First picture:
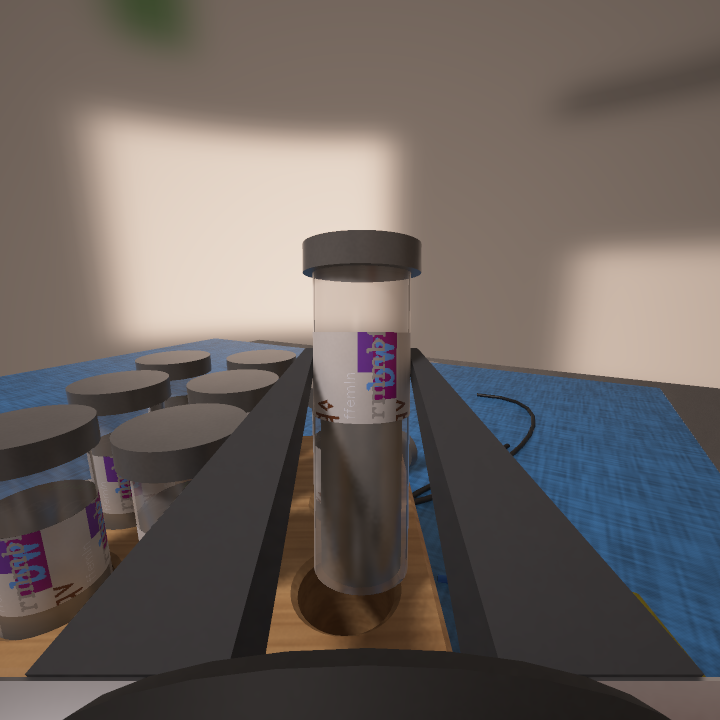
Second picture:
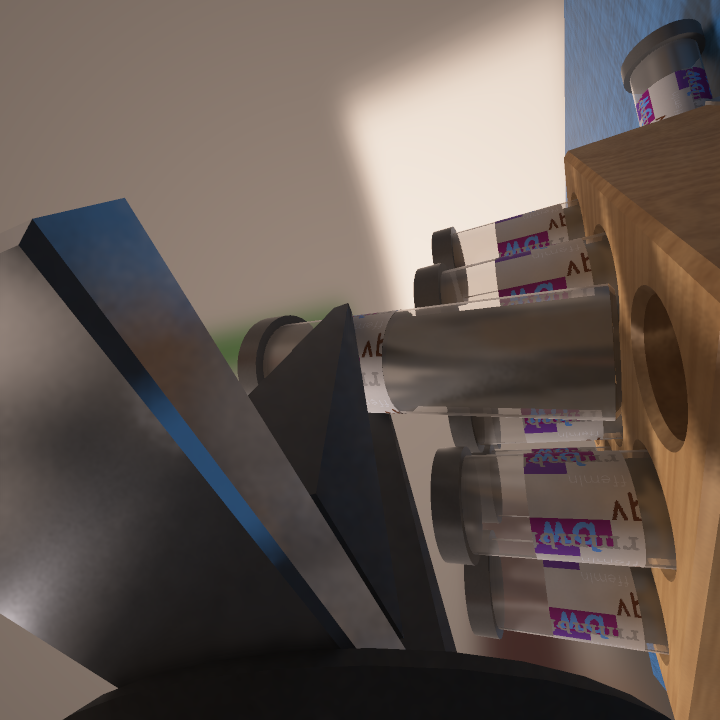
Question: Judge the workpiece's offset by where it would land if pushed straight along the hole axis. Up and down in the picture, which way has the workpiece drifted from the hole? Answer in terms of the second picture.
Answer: Up
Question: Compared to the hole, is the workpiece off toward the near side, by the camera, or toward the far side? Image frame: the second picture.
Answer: Toward the near side, 2 mm.
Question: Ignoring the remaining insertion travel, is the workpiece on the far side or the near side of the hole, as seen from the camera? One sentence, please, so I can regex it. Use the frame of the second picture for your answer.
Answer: It is on the near side.
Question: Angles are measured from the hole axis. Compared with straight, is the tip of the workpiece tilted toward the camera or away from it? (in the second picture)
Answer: The tip is tilted 7° toward the camera.
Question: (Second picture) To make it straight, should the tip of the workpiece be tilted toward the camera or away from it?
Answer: The tip should be tilted 7° away from the camera.
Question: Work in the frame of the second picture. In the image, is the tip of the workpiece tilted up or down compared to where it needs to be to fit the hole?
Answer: down
